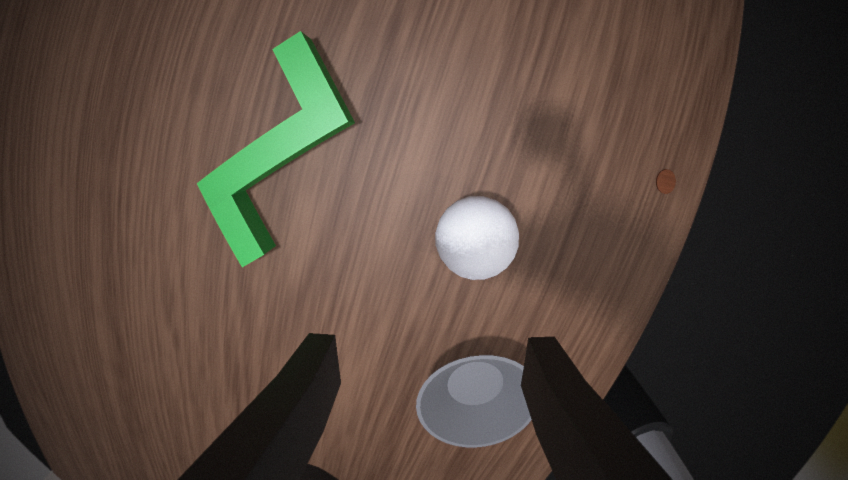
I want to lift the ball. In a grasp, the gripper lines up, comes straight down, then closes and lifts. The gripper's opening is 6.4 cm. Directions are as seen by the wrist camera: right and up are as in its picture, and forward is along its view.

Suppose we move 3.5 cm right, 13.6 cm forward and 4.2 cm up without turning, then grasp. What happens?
It's held firmly, and lifts cleanly.

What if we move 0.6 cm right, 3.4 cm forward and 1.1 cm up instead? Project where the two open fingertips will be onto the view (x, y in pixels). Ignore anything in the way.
(369, 310) and (518, 312)

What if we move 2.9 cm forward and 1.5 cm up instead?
(352, 304) and (507, 307)

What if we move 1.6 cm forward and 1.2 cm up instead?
(346, 316) and (514, 318)

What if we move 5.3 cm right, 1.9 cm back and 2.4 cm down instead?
(497, 447) and (667, 424)

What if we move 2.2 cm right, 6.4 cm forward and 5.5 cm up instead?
(408, 212) and (534, 214)

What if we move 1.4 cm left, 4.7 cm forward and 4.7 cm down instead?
(337, 417) and (465, 422)

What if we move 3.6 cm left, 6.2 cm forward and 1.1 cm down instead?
(300, 339) and (421, 345)

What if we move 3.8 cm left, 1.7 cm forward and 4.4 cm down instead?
(270, 434) and (414, 448)
